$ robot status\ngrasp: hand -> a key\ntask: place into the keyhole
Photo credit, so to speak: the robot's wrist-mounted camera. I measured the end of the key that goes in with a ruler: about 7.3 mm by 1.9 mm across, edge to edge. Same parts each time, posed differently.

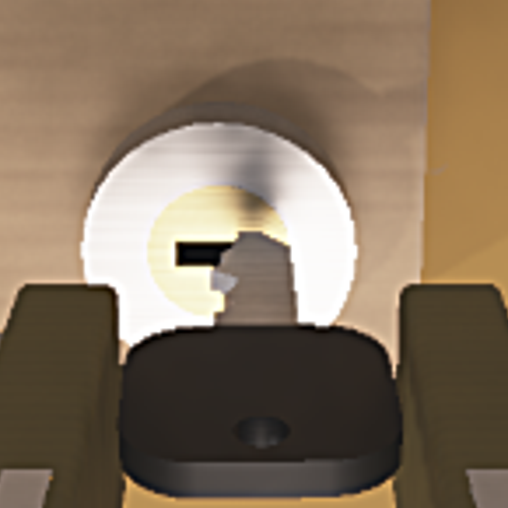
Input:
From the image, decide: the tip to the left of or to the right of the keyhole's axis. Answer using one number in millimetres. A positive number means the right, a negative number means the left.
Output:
+2.7
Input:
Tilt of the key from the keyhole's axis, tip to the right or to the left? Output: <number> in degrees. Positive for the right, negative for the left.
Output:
-1
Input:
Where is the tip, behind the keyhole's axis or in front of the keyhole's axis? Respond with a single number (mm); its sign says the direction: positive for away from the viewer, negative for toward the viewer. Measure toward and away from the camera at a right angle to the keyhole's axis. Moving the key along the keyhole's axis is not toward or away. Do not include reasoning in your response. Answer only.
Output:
-2.4
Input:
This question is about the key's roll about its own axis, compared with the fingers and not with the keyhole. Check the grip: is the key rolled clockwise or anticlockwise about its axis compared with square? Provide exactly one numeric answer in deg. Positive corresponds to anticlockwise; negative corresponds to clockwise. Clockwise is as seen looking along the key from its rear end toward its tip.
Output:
0
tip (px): [249, 241]

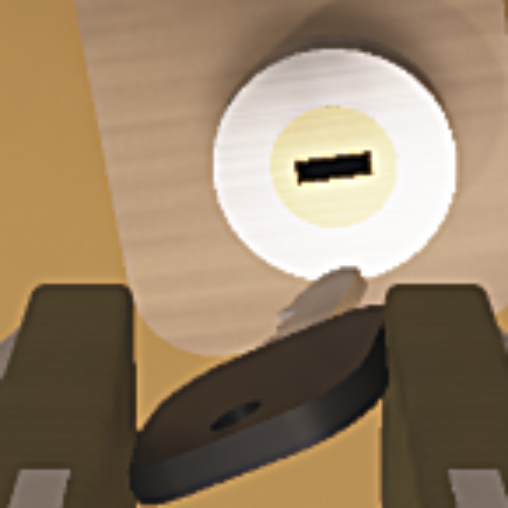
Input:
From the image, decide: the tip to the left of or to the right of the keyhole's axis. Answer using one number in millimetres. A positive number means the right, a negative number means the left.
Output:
+1.1
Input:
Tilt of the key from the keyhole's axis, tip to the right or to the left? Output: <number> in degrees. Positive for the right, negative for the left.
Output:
+9
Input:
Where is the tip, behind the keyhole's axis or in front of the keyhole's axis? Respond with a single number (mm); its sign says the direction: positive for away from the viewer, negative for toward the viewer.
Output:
+3.3
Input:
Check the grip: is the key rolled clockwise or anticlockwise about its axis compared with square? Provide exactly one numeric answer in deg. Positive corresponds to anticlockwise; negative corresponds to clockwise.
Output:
+27
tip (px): [333, 280]

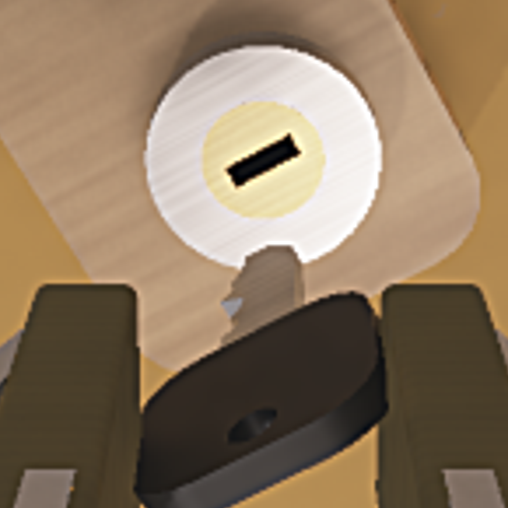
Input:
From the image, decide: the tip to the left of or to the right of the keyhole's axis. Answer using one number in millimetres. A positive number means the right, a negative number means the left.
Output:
-0.3
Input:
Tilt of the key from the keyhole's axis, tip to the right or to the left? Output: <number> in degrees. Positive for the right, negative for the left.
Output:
0
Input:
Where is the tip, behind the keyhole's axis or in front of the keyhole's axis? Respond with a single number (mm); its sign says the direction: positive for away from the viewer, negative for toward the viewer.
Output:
+0.1
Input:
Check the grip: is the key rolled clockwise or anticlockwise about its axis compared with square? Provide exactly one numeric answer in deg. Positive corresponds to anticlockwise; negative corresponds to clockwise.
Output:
+29
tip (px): [261, 260]
